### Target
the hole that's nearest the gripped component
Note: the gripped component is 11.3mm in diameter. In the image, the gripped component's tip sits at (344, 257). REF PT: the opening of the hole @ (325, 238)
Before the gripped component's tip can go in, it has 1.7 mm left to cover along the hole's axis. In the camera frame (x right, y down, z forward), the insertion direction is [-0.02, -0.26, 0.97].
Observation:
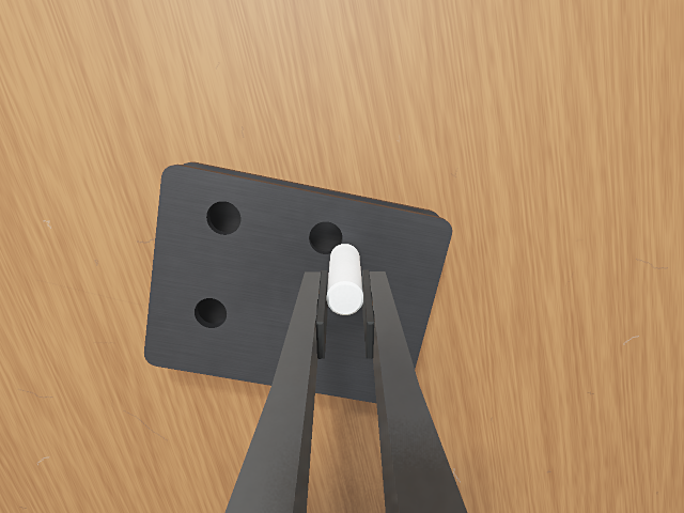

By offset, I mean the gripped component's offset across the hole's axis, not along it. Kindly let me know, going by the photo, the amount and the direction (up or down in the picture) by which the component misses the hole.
Down, 7.3 mm

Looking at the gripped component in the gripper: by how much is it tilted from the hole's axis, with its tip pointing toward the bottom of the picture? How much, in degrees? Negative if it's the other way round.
-4

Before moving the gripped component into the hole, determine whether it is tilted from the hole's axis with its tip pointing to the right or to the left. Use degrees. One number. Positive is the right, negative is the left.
2

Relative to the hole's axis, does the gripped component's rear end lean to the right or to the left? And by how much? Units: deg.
left, 2°
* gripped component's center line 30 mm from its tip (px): (345, 287)
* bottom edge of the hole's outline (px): (325, 254)
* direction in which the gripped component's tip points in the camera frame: [0.01, -0.32, 0.95]
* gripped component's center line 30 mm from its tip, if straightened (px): (347, 281)
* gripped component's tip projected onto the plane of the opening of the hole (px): (344, 256)
